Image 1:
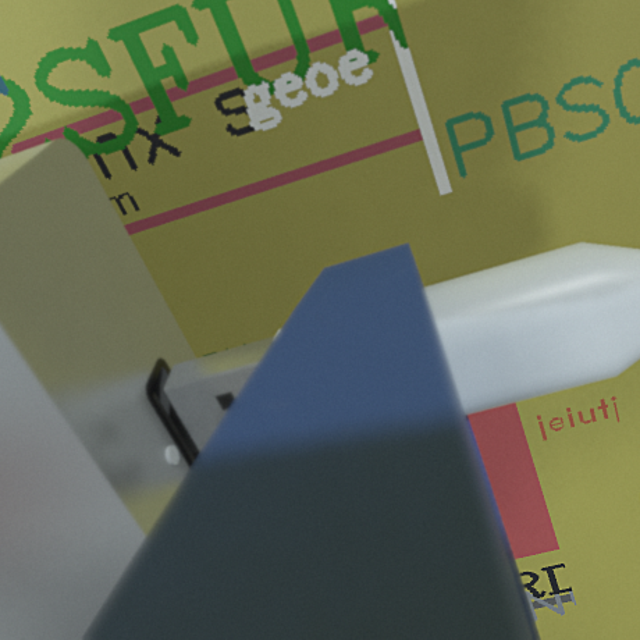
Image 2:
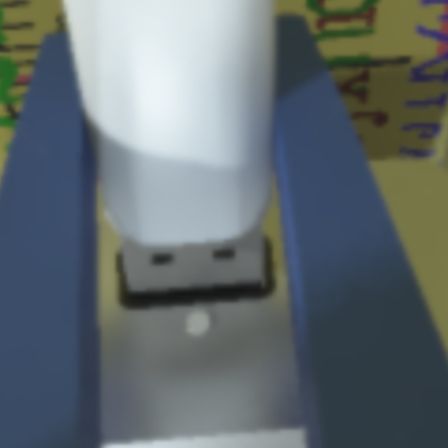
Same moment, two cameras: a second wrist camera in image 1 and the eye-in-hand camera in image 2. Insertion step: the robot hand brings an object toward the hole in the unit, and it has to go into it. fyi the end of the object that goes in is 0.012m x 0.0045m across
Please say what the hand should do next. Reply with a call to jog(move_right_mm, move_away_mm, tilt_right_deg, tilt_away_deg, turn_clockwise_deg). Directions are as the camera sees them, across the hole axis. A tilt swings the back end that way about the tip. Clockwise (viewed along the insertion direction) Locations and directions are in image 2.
jog(0.0, 0.0, 0, 0, 0)
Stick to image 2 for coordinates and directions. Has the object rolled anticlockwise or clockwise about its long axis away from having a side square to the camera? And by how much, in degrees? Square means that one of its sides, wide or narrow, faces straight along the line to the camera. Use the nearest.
1° clockwise
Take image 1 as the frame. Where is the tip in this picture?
(192, 420)
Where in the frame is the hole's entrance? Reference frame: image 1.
(182, 423)
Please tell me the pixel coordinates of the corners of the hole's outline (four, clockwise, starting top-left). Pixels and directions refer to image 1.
(162, 365), (211, 450), (202, 479), (149, 392)
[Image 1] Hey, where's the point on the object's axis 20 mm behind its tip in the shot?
(369, 372)
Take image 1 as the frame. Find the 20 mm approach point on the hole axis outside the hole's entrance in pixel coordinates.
(359, 375)
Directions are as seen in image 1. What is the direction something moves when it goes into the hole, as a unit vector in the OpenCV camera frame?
[-0.95, 0.27, 0.15]
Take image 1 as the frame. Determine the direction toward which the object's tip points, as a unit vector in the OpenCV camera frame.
[-0.95, 0.27, 0.16]
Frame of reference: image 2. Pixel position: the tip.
(194, 264)
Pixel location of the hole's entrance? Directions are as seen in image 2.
(195, 270)
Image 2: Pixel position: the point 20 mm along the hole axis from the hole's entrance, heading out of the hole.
(184, 150)
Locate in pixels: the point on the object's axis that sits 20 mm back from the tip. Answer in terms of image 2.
(183, 142)
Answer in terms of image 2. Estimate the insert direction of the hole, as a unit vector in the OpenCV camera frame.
[0.02, 0.66, 0.75]
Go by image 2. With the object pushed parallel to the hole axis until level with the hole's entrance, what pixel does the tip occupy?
(195, 270)
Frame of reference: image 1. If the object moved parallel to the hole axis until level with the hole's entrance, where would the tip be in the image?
(182, 423)
